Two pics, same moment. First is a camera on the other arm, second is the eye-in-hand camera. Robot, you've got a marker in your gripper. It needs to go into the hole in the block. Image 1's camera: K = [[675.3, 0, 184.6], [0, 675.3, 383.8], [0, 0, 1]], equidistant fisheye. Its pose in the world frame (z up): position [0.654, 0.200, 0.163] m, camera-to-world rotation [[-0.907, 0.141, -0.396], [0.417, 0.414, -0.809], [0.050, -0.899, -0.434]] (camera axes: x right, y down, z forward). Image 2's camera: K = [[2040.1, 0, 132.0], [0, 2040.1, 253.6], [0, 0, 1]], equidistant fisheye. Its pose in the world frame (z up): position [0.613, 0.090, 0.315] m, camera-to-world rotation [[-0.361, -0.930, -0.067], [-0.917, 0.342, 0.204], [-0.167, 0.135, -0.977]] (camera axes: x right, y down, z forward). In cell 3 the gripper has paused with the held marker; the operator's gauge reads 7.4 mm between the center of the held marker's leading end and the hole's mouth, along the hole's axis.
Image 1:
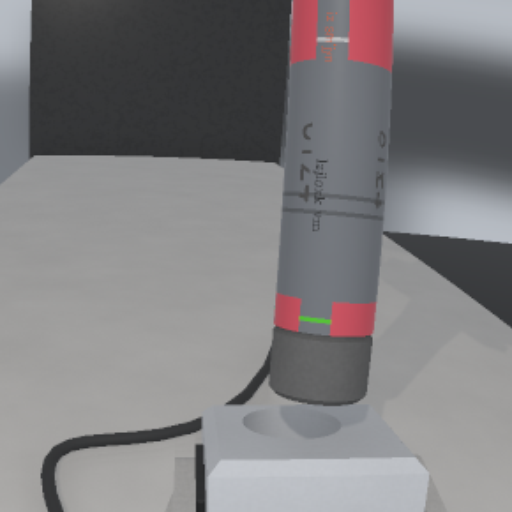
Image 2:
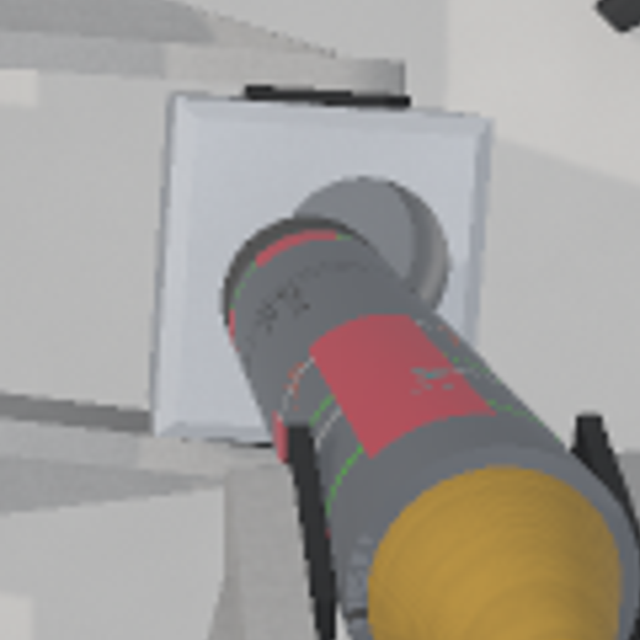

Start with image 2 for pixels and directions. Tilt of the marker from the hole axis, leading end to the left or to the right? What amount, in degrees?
Left, 1°
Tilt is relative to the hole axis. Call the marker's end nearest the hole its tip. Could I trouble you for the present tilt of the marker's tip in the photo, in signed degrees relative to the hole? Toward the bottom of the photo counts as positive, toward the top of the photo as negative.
-3°
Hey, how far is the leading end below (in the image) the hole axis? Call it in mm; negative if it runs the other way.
2.6
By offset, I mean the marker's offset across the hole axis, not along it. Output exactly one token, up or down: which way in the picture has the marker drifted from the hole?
down
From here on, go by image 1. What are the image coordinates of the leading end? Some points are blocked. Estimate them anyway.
(317, 393)
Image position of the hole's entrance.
(292, 422)
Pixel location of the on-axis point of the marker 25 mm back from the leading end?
(330, 247)
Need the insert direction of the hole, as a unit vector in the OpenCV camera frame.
[0.00, 0.96, 0.26]
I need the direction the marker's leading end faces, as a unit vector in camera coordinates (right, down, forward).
[-0.05, 0.97, 0.25]
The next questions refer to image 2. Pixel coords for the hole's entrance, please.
(363, 264)
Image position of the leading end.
(304, 298)
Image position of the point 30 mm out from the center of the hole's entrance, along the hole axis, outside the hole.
(407, 299)
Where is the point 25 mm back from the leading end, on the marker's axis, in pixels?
(336, 346)
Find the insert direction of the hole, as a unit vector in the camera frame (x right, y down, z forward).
[-0.02, -0.10, 0.99]
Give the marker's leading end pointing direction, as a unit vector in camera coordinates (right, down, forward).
[-0.03, -0.15, 0.99]
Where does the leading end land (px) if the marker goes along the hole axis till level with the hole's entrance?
(297, 289)
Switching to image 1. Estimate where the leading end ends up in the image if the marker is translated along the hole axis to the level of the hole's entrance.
(314, 434)
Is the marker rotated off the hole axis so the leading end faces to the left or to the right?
Left
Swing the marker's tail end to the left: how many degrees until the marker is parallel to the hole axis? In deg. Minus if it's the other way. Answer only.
3
